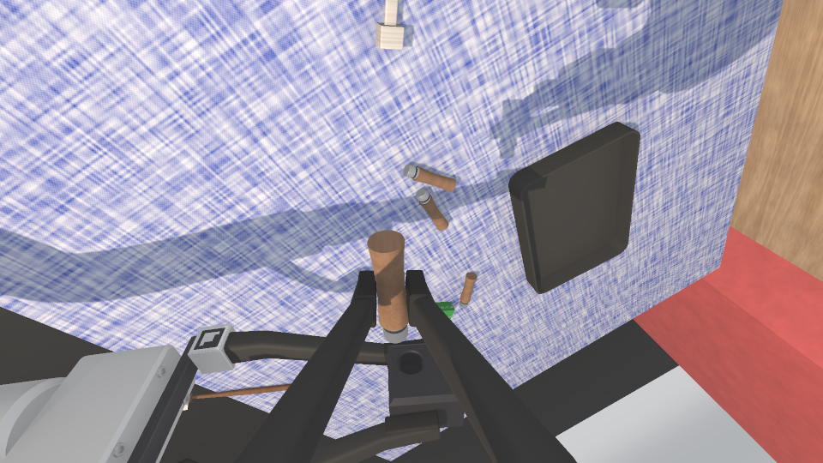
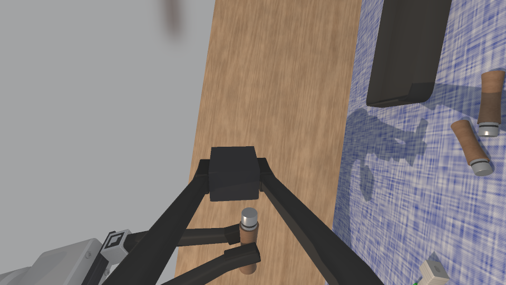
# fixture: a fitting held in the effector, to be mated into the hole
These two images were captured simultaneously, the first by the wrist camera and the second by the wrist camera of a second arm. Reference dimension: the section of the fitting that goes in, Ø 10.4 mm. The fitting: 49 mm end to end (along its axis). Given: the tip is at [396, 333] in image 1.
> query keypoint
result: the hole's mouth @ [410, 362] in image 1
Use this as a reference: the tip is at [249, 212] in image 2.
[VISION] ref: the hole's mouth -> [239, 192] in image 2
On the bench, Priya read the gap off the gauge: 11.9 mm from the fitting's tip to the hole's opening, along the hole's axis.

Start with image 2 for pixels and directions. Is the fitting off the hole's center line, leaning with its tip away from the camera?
Yes
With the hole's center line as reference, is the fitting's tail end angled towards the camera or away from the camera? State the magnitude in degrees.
Towards, 2 degrees
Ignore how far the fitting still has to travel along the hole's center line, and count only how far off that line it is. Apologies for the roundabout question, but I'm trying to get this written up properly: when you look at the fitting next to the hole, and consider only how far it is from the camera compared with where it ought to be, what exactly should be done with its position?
Move it farther from the camera
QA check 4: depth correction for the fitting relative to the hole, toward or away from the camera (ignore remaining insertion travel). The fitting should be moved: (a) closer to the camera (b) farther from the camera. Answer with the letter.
b
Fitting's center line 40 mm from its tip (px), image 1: [388, 261]
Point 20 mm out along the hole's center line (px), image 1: [410, 331]
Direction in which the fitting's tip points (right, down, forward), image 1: [0.05, 0.81, 0.59]
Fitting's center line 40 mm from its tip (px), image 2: [248, 257]
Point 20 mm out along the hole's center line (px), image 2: [239, 216]
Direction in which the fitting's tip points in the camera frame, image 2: [0.03, -0.92, -0.40]
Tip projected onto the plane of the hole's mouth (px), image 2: [250, 197]
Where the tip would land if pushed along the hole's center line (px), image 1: [397, 351]
